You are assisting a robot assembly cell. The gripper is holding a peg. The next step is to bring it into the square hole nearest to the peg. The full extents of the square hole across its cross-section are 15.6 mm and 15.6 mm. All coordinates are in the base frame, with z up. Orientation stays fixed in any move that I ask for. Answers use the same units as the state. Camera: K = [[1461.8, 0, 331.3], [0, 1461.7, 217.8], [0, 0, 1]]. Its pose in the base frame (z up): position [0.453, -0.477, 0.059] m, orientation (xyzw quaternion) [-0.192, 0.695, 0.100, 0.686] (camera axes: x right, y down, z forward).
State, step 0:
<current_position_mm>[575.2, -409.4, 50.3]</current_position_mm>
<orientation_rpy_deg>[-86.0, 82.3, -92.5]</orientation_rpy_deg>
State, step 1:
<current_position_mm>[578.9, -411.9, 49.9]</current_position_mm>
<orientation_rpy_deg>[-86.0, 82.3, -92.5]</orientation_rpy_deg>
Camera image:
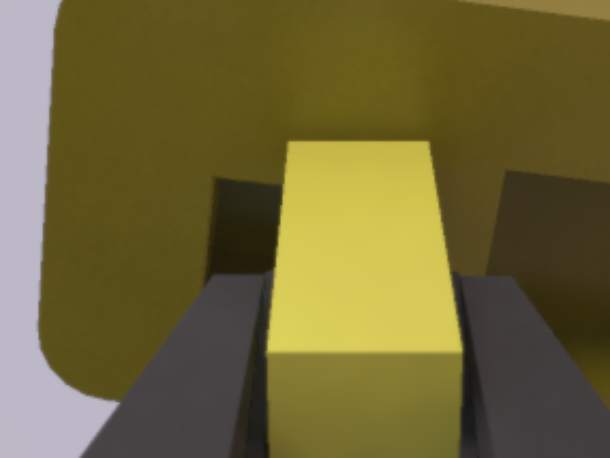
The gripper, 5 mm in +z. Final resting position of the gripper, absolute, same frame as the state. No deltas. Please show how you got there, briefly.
Now at [578.9, -411.9, 49.9]
Move by [0.0, 0.0, 5.0]
x: 578.9 + 0.0 = 578.9
y: -411.9 + 0.0 = -411.9
z: 49.9 + 5.0 = 54.9
Answer: [578.9, -411.9, 54.9]

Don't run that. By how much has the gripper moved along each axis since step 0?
[3.7, -2.5, -0.4]

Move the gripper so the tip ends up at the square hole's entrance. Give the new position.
[580.9, -404.3, 58.2]
